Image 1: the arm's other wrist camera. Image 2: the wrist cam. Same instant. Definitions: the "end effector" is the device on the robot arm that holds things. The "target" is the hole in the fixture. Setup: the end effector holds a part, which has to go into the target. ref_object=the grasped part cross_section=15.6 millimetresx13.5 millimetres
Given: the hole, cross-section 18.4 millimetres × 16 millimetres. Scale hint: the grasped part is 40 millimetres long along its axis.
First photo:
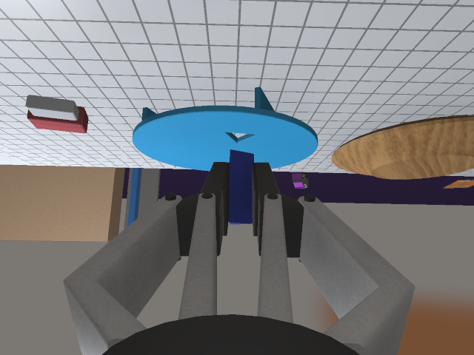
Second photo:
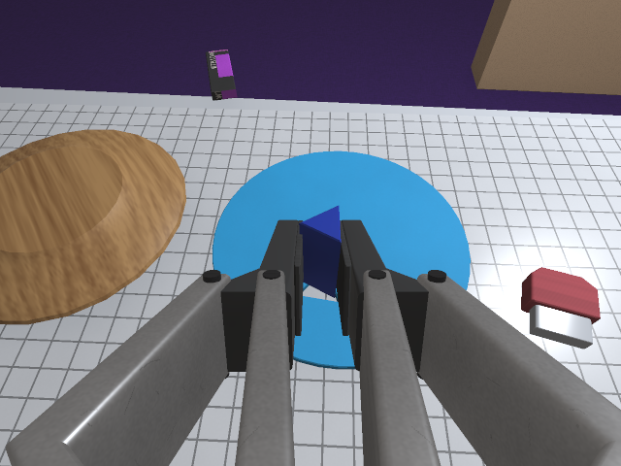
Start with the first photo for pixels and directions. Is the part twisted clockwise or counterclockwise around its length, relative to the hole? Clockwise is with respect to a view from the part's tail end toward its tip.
clockwise

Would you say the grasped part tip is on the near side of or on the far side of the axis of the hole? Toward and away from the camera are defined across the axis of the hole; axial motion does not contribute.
near side

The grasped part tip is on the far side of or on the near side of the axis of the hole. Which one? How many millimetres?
near side, 3 mm
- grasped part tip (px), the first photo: (238, 153)
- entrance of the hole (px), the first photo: (240, 137)
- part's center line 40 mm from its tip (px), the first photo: (237, 222)
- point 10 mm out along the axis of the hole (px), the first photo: (240, 152)
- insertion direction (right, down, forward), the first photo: [0.01, -0.97, 0.23]
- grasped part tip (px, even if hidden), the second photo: (323, 281)
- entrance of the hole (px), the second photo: (319, 287)
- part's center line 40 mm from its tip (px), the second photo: (326, 223)
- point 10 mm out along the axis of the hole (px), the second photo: (320, 275)
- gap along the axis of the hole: 11 mm
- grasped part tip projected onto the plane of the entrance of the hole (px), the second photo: (322, 294)
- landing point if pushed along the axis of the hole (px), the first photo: (238, 134)

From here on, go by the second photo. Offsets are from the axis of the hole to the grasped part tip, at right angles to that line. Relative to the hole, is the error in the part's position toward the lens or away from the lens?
Toward the lens
